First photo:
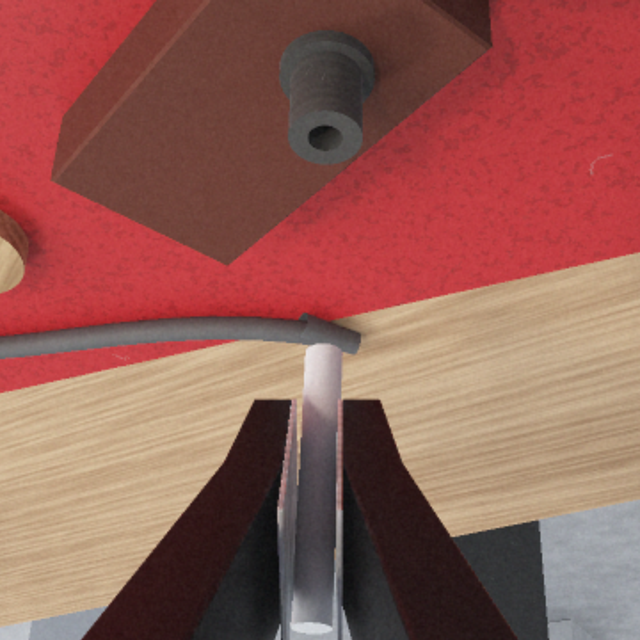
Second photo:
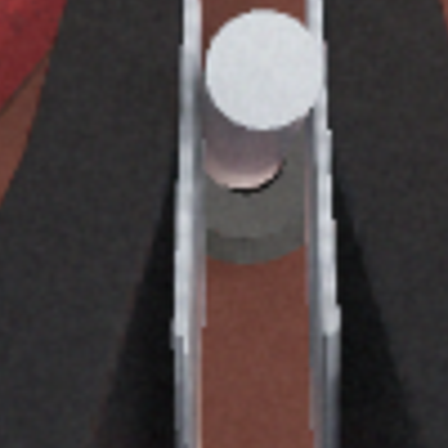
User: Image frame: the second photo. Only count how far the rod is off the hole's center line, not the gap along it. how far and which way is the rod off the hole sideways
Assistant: 0.8 mm left
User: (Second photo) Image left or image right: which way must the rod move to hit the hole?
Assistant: Image right
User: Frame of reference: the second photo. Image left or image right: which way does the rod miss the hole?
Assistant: Image left
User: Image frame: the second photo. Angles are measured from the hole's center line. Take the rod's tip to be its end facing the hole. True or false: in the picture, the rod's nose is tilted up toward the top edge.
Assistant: False
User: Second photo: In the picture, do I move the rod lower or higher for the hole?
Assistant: Move it higher in the picture.
